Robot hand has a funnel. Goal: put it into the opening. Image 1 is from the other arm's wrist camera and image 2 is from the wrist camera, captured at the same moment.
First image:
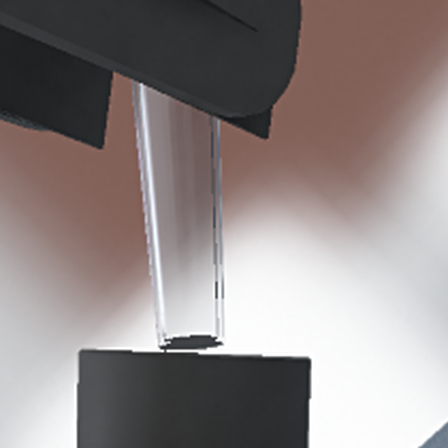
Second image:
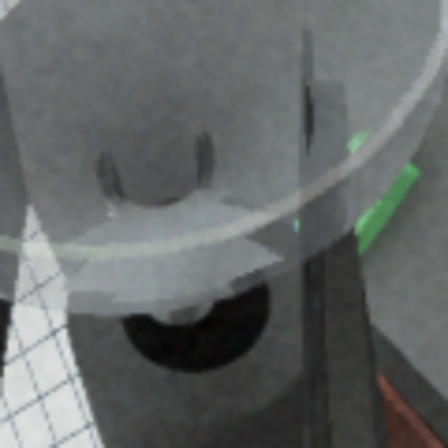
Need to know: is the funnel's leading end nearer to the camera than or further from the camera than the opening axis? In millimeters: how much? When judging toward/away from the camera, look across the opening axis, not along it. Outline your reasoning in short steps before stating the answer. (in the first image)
The first image: tip at (191, 345), opening at (195, 352)
The second image: tip at (178, 288), opening at (195, 303)
Let g be the gap along the axis, d the offset away from the first image's camera, and s the offset to the right in the first image
s ≈ -0.5 mm
In the first image it looks 0.9 mm out along the axis: 1.0 g = 0.9
In the second image it looks 1.9 mm out along the axis: 0.48 g + 0.75 d + 0.45 s = 1.9
Solving: g = 0.9 mm, d = 2.3 mm
Final answer: 2.3 mm further
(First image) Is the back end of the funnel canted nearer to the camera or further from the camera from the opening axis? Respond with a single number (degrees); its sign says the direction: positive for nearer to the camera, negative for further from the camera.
9
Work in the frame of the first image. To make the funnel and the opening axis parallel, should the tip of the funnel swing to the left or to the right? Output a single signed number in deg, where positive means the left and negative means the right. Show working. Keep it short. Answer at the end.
Tip at (191, 345)
20 mm back along its center line: (181, 182)
If it were straight, that would be at (196, 183)
The difference has a component of 15.5 px to the left
At about 8.2 px/mm, that's 15.5 / 8.2 = 1.9 mm
Its back end leans asin(1.9 / 20) = 5° that way, so its tip points to the right
Final answer: 5
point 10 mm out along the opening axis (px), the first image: (198, 270)
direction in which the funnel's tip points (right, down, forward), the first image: [0.06, 0.98, 0.19]
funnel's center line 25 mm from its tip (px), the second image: (163, 201)
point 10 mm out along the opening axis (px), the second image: (188, 256)
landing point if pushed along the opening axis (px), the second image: (179, 292)
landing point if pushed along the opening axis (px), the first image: (191, 352)
